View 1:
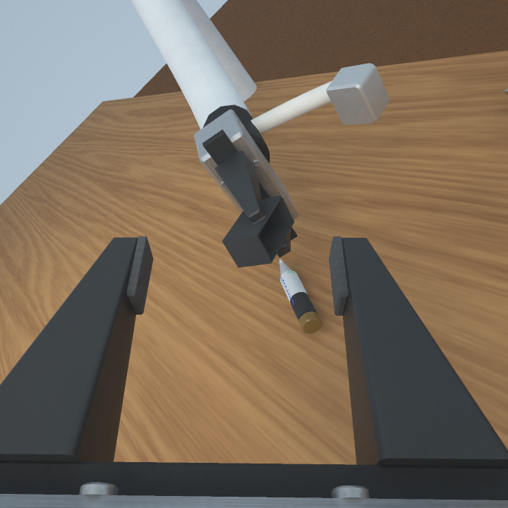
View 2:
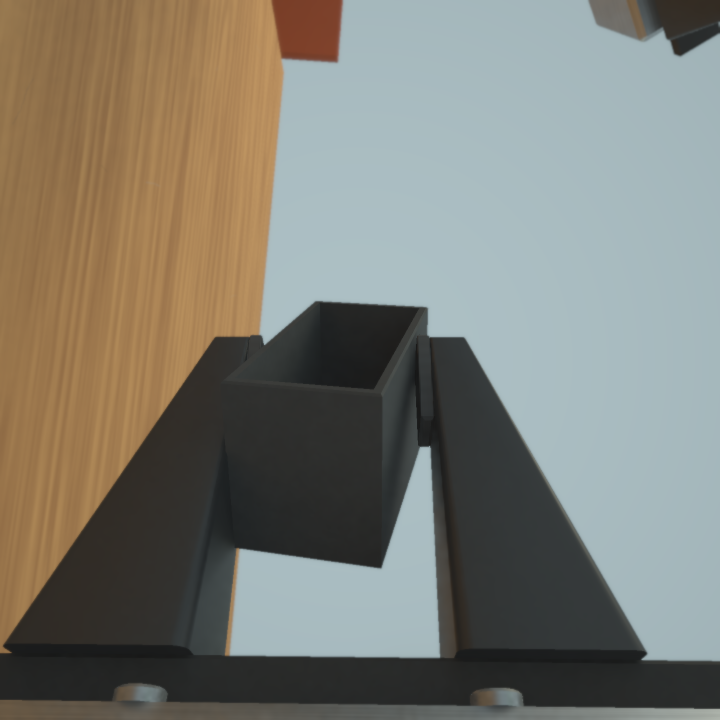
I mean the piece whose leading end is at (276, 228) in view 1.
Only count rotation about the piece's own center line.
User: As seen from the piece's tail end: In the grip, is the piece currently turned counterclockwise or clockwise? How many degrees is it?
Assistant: counterclockwise, 12 degrees
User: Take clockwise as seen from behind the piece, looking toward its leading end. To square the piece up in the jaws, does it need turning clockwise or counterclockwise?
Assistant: clockwise
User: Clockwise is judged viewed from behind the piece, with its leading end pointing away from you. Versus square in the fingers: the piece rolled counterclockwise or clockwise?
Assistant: counterclockwise
